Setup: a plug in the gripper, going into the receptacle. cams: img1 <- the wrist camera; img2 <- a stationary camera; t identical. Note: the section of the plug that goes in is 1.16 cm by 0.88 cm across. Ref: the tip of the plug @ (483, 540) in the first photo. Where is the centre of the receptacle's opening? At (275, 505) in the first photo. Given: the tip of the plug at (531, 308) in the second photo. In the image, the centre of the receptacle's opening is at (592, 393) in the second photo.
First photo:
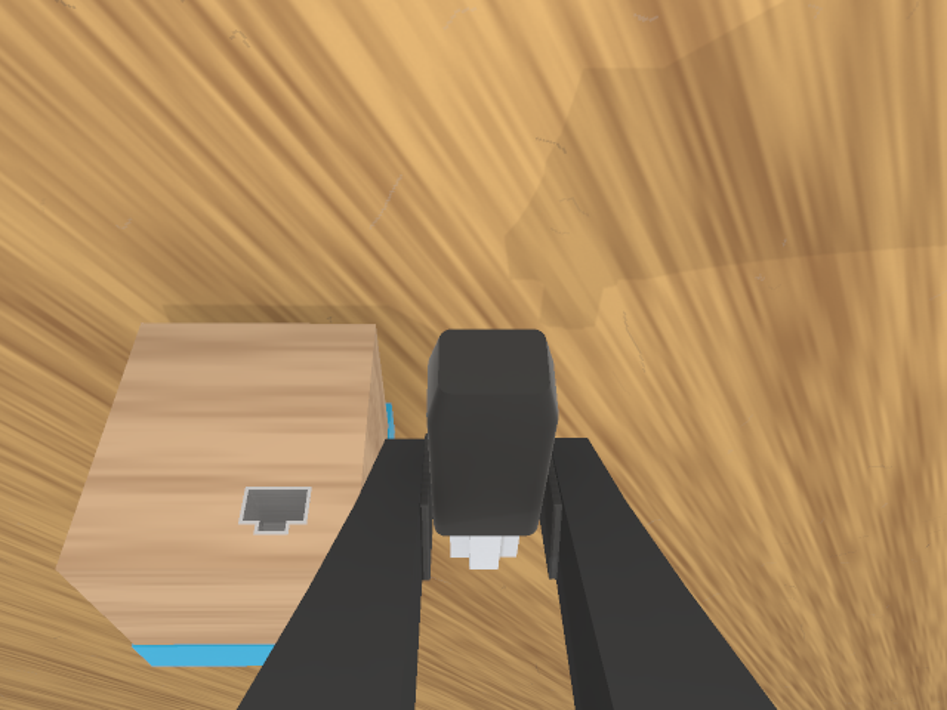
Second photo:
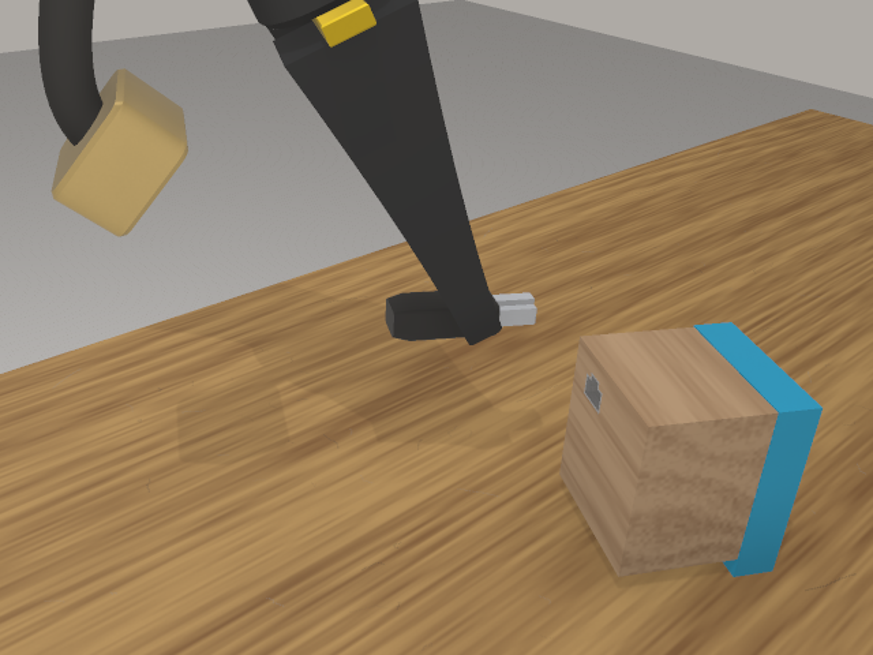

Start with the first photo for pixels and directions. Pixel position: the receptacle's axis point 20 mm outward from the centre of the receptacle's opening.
(254, 452)
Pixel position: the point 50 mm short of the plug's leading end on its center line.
(492, 376)
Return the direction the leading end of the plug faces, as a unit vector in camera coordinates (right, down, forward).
[-0.01, 0.61, 0.79]
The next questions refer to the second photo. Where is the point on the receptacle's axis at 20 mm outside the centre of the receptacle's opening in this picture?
(537, 398)
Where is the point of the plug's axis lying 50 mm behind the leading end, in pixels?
(398, 317)
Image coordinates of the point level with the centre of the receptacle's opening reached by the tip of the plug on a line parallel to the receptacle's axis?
(555, 307)
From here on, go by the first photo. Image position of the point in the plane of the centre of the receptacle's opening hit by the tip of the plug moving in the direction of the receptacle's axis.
(481, 561)
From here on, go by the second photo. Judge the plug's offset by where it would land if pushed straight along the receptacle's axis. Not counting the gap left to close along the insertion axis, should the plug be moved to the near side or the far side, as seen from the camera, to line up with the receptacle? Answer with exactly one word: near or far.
near
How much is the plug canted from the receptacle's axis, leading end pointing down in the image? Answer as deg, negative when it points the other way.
0
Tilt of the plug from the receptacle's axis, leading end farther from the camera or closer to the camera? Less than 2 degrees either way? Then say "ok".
ok
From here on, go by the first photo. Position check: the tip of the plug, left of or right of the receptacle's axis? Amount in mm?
right, 36.6 mm
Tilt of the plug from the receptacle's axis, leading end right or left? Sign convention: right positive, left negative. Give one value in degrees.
1
